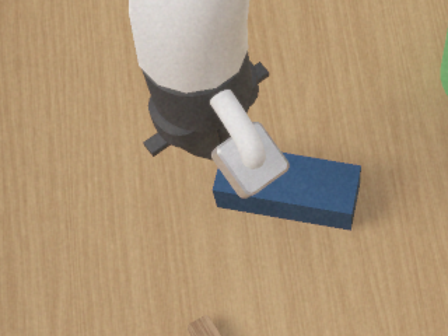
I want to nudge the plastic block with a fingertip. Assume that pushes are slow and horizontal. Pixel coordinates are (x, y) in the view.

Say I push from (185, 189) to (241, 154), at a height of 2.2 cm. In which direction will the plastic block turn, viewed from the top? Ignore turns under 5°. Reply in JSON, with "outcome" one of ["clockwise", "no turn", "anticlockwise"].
{"outcome": "clockwise"}
